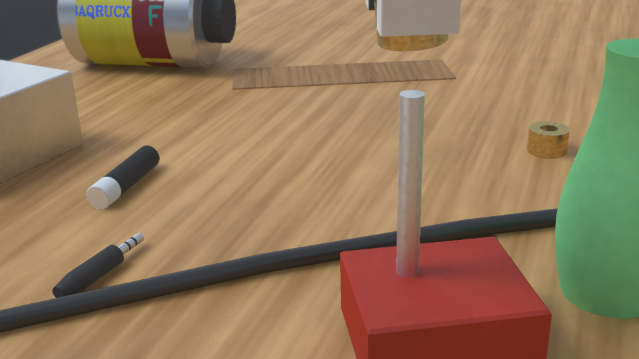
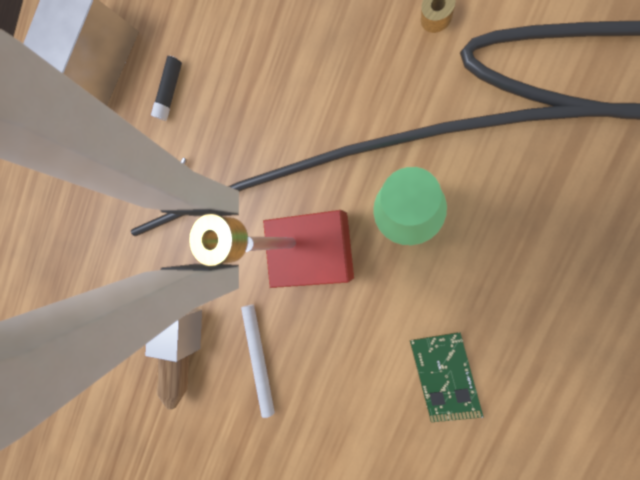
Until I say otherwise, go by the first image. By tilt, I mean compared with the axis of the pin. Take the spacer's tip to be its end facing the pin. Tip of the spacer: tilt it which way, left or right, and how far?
4.9° to the left
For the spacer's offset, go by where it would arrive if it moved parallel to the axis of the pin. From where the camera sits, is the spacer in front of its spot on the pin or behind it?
behind
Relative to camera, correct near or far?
Near
